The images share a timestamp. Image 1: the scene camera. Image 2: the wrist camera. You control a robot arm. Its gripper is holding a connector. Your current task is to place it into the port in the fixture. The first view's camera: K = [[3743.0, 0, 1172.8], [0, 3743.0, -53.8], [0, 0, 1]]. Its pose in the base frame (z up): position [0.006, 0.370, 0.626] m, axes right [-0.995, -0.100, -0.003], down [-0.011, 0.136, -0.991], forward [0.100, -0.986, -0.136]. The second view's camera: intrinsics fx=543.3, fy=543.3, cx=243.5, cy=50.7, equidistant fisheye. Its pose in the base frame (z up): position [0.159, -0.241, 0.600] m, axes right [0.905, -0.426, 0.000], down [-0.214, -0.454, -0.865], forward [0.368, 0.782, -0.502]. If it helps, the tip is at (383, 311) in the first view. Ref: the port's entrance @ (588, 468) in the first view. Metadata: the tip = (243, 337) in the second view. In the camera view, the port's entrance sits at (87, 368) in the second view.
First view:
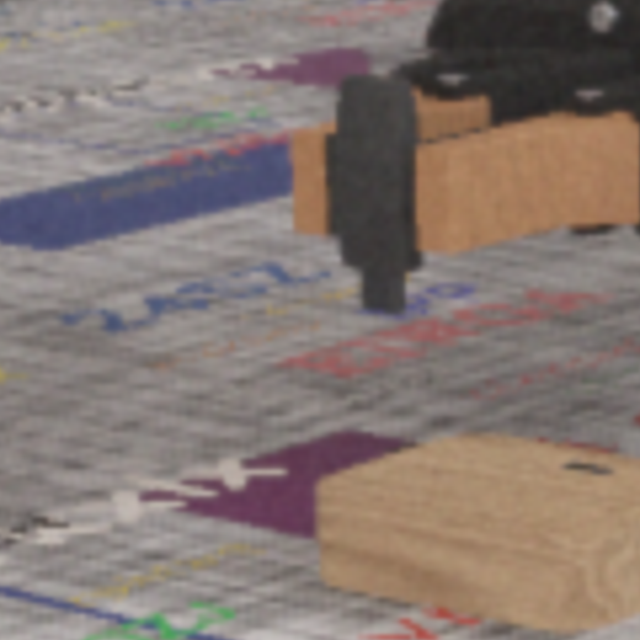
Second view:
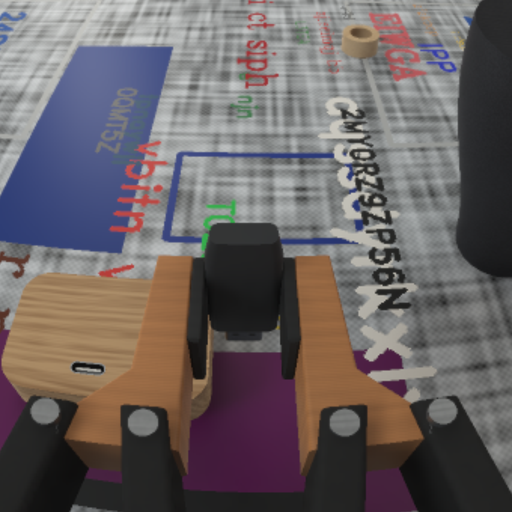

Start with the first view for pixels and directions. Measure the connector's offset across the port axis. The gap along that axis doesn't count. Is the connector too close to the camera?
No.
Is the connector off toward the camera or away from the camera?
away from the camera
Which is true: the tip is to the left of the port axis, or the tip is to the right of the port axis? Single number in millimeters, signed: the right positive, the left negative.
-30.2
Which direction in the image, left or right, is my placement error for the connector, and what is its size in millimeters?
Left, 30.2 mm
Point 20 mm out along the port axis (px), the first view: (584, 339)
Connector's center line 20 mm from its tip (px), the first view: (379, 185)
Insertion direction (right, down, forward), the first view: [0.00, 0.99, 0.14]
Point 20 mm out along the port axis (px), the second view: (69, 329)
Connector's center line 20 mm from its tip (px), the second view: (243, 287)
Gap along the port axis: 19.7 mm
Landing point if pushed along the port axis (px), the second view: (243, 374)
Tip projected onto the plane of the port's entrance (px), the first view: (387, 434)
